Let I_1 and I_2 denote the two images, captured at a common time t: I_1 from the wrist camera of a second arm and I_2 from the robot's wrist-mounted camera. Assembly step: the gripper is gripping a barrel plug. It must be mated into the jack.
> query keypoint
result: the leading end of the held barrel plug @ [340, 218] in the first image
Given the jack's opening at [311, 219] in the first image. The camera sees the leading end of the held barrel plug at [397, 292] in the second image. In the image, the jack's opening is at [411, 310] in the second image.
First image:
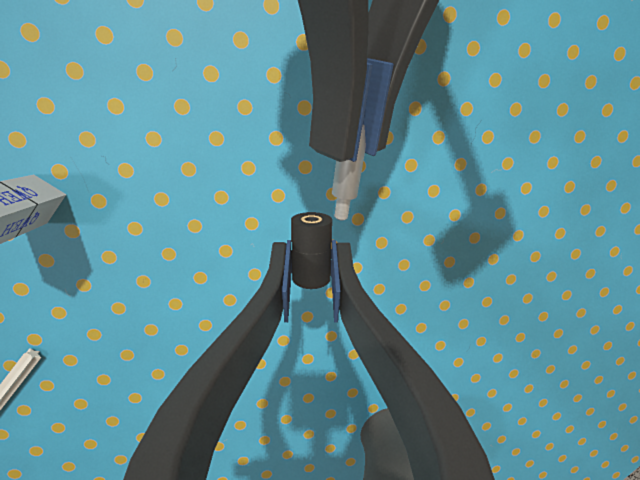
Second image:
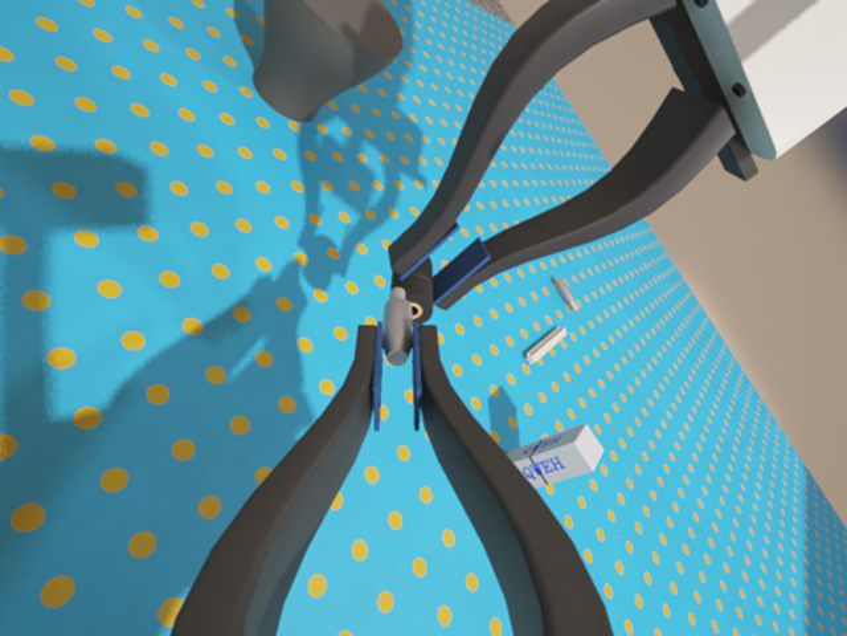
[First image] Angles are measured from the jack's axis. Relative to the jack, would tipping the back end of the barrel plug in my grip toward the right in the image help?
No
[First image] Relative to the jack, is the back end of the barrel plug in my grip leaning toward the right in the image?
Yes
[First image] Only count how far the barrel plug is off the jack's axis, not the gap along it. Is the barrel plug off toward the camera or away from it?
toward
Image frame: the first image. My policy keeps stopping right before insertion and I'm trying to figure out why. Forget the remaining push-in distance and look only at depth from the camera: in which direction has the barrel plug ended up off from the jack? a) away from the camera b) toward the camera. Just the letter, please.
b
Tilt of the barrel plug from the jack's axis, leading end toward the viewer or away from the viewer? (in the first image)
Away
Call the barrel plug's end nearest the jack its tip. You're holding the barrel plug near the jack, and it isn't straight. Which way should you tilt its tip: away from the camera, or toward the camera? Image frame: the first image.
toward
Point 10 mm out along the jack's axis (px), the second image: [410, 329]
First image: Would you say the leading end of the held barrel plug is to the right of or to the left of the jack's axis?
Right
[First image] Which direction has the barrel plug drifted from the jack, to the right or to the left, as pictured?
It has drifted to the right.
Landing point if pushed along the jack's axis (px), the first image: [340, 223]
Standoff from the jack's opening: 2.3 mm
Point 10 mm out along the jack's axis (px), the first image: [311, 196]
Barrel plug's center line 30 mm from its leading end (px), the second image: [397, 342]
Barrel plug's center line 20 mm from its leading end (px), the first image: [347, 172]
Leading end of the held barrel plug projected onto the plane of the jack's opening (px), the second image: [398, 288]
